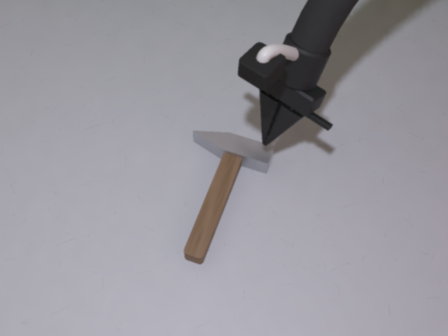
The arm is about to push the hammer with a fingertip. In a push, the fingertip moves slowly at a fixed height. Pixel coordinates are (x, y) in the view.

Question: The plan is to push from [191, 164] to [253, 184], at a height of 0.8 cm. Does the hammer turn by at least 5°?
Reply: Yes
